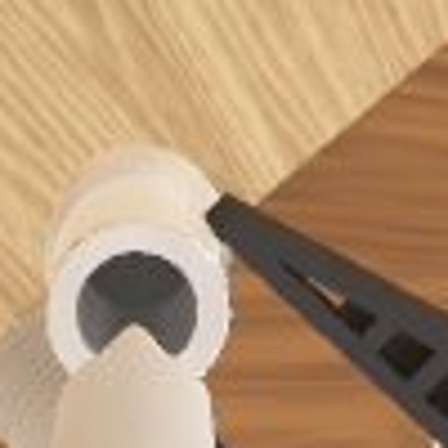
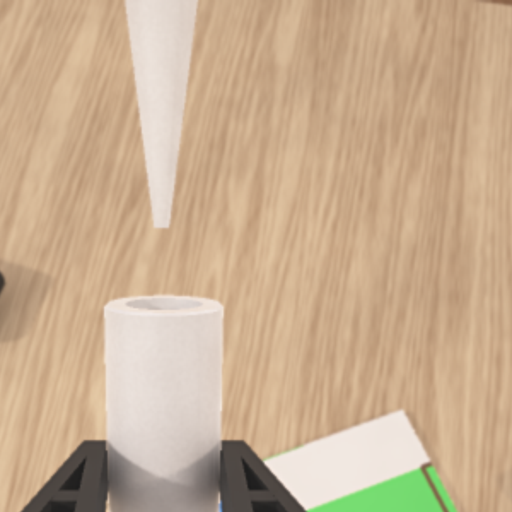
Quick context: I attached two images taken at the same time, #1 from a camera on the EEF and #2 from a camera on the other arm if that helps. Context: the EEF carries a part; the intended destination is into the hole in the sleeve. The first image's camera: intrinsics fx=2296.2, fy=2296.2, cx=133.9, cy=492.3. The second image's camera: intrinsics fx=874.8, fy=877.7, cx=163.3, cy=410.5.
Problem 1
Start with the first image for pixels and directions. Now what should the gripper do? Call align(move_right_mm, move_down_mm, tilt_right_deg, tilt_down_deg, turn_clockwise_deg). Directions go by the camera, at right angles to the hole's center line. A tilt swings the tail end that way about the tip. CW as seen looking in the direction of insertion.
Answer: align(0.2, -0.3, 0, 0, 0)
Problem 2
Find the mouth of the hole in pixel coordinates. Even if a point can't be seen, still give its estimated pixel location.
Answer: (137,312)
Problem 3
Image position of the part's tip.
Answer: (134,336)
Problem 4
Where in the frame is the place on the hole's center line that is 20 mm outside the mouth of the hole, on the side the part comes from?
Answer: (136,350)
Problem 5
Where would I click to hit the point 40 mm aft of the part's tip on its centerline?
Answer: (133,430)
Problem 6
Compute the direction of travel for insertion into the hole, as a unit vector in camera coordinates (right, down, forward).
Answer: [0.00, -0.25, 0.97]
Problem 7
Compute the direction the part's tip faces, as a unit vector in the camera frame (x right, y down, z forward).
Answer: [0.00, -0.25, 0.97]
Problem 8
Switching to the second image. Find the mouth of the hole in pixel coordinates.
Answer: (163,303)
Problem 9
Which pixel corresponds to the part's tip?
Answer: (161,227)
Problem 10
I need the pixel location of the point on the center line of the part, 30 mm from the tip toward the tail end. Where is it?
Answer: (161,16)
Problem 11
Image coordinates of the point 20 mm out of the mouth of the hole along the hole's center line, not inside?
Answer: (163,172)
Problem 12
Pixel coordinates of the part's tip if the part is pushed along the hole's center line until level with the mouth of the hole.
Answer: (161,303)
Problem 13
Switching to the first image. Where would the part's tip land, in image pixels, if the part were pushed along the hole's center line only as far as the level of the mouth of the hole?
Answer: (134,314)
